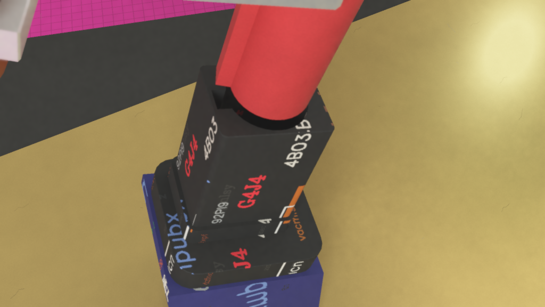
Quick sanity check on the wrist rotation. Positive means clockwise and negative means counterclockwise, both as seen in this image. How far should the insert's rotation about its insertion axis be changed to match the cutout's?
-15°
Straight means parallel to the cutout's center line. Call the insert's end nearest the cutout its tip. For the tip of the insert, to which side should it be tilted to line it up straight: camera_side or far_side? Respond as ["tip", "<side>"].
["tip", "camera_side"]
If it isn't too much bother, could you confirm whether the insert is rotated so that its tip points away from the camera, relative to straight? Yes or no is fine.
Yes
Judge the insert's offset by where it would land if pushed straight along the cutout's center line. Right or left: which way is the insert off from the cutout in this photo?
It's off to the left.
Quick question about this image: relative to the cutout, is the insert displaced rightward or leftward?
It's displaced leftward.
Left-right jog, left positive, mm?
-1 mm
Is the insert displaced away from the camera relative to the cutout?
No
